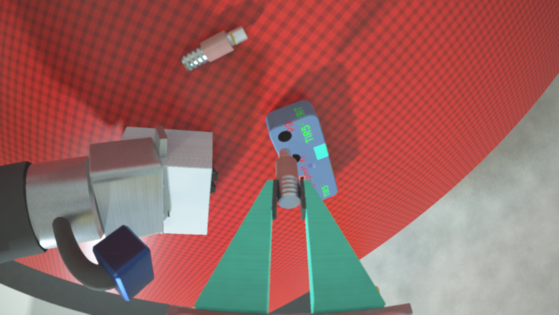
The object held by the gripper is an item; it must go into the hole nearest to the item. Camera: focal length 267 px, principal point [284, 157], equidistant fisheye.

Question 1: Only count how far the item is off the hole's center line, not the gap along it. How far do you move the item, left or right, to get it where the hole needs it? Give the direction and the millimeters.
3.5 mm right
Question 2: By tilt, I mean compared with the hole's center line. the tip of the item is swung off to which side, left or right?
right
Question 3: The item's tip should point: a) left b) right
a
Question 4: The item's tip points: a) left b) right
b
